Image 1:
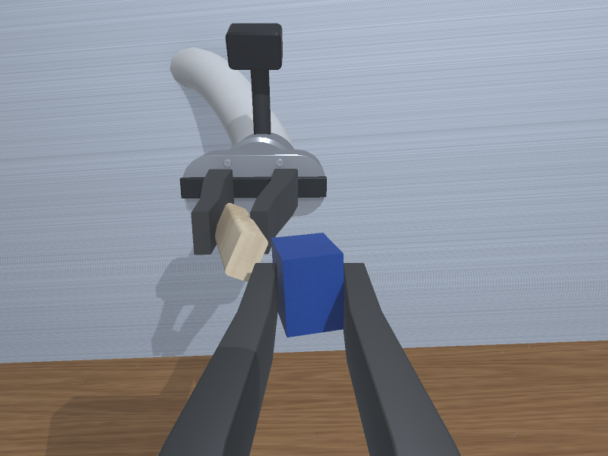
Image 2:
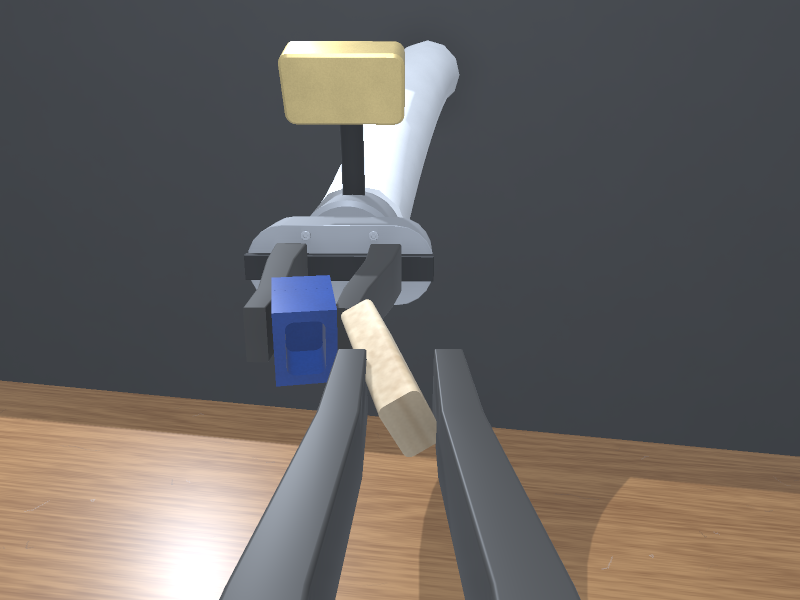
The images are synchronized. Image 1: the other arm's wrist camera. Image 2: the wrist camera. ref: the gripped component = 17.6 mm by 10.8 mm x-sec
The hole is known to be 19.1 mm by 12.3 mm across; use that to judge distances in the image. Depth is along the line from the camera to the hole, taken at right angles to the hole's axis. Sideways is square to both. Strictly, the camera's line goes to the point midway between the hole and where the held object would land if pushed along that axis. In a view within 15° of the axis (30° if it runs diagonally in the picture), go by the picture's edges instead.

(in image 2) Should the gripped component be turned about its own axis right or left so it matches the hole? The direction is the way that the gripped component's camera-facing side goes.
right

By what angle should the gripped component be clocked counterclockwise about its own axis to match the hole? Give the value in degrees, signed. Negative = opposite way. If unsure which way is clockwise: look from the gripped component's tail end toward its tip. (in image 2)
-27

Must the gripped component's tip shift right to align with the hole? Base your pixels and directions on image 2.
no

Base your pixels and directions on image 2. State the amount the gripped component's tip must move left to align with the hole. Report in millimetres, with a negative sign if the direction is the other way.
20

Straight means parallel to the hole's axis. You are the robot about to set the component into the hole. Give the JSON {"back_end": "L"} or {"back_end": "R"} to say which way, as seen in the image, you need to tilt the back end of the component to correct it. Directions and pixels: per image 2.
{"back_end": "L"}

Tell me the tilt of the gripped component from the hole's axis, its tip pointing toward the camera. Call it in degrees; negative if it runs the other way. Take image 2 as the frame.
-1

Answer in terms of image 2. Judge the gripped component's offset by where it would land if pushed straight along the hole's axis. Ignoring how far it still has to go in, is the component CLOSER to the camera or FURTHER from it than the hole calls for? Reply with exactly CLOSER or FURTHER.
CLOSER

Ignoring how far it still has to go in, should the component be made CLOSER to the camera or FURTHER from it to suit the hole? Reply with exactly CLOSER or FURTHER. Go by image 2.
FURTHER

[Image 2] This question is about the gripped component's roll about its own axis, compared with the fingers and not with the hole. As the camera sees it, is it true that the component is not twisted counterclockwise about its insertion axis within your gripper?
No

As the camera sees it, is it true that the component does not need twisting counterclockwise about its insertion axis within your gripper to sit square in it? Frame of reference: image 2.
Yes
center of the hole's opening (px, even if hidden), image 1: (299, 269)
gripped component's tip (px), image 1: (246, 257)
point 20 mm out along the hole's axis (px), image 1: (289, 253)
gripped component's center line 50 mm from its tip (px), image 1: (230, 223)
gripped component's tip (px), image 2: (366, 327)
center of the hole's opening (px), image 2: (305, 348)
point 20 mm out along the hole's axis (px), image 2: (309, 385)
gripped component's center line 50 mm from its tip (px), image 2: (411, 424)
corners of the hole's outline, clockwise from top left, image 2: (284, 323), (325, 320), (326, 373), (287, 376)
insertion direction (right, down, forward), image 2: [-0.20, -0.43, 0.88]
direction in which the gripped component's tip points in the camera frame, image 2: [-0.27, -0.41, 0.87]
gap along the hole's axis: 1 mm
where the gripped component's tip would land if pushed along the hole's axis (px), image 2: (366, 326)
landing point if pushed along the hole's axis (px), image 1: (246, 257)
